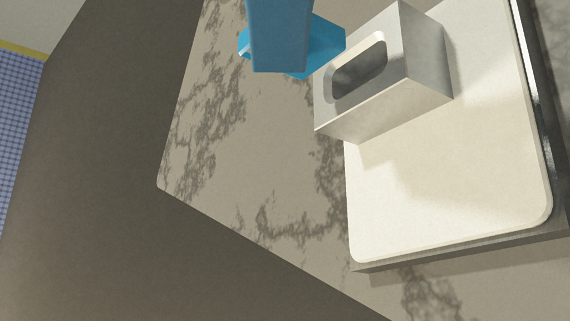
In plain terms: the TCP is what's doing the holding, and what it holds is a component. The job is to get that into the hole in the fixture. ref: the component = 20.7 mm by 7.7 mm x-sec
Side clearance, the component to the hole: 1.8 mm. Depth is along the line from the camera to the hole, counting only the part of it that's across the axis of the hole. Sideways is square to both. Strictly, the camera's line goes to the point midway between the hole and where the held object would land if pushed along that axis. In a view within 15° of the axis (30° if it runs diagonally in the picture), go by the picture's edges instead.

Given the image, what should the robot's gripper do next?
It's lined up and straight, so guide it straight in.
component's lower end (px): (323, 56)
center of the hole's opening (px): (353, 68)
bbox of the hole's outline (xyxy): [326, 33, 383, 101]
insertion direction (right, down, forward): [0.81, 0.22, 0.54]
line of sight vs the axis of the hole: 53 degrees
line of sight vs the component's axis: 57 degrees
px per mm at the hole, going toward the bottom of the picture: 3.4
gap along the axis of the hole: 11.6 mm
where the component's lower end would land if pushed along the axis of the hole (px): (352, 69)
